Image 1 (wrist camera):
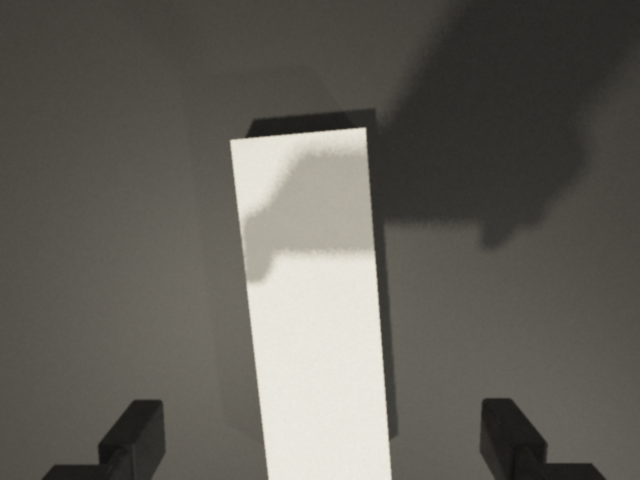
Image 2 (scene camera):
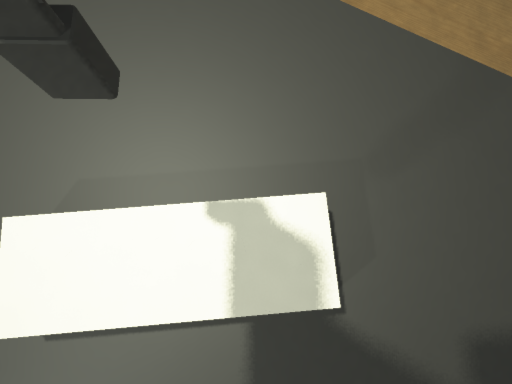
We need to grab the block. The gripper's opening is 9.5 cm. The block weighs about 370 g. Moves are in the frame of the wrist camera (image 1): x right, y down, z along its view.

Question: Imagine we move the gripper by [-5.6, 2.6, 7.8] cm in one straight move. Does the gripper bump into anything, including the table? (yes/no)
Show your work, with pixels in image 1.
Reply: Path of the gripper's tip: [322, 426] to [200, 418]
Height above the table: 13.4 cm to 6.1 cm
Nothing is in the way.
Answer: no
